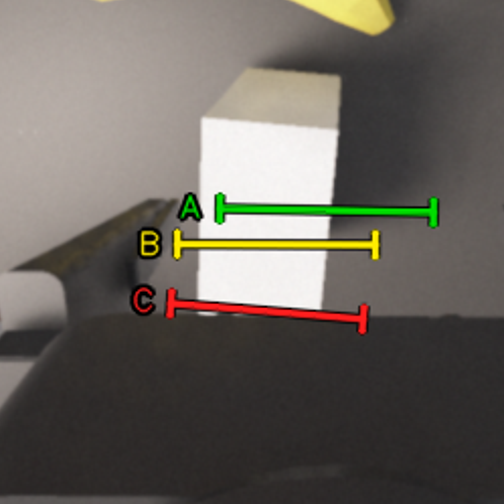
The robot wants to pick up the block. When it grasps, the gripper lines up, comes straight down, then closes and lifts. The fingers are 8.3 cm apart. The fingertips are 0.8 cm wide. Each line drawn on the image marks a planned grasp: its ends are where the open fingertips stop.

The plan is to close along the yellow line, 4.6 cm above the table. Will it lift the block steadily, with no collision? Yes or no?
Yes
